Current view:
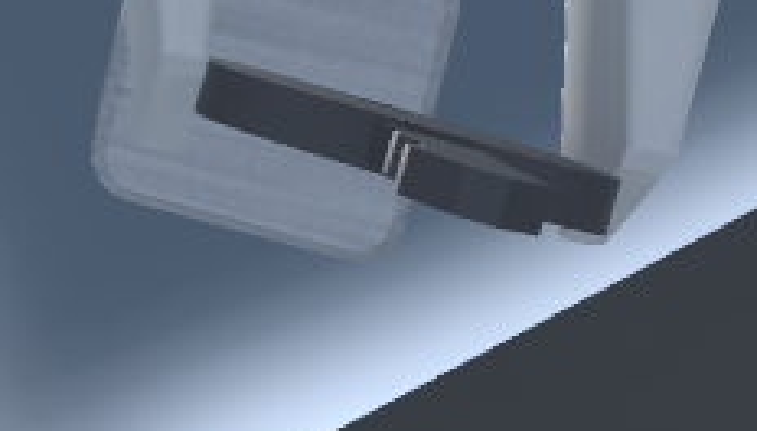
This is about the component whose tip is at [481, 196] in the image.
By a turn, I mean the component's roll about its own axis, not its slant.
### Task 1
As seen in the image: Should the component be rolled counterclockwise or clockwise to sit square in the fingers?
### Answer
counterclockwise
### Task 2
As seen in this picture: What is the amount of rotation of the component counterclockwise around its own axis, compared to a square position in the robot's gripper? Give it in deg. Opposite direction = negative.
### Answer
-4
